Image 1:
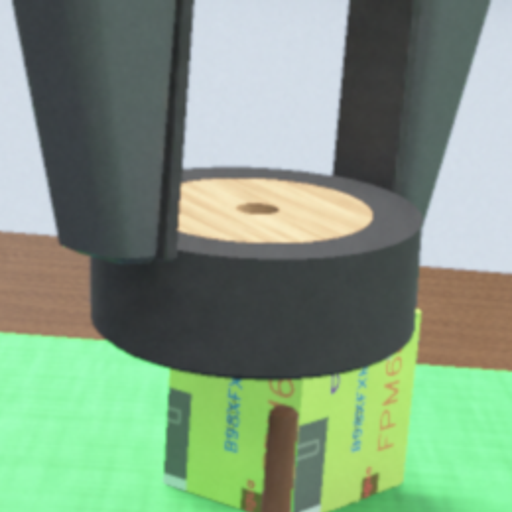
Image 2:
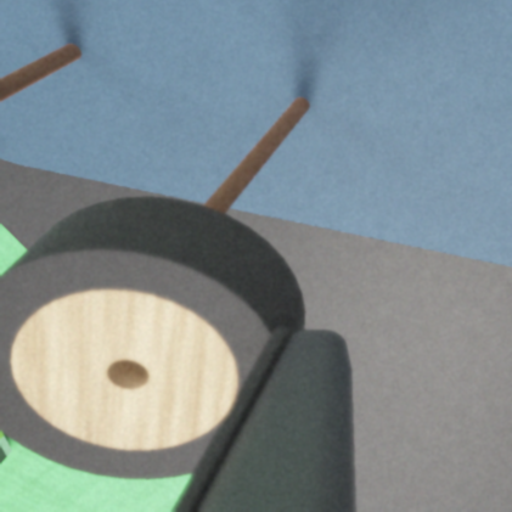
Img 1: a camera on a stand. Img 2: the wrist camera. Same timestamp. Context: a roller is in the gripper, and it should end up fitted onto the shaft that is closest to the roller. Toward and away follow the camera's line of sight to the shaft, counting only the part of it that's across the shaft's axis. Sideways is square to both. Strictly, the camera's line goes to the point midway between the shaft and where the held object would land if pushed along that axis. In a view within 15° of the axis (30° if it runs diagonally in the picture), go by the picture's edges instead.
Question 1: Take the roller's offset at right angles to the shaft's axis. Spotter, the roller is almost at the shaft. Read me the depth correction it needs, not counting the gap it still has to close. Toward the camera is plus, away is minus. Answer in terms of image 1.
+1.1 mm
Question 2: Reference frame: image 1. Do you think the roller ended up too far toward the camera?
No
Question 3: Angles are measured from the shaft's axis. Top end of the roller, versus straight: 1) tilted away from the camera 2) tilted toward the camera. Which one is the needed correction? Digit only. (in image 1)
1
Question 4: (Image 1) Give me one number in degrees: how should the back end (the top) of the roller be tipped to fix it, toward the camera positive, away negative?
-6°
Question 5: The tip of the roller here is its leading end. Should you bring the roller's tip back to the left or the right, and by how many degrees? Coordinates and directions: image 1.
The left, 2°
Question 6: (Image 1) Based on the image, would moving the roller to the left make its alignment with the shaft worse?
Yes
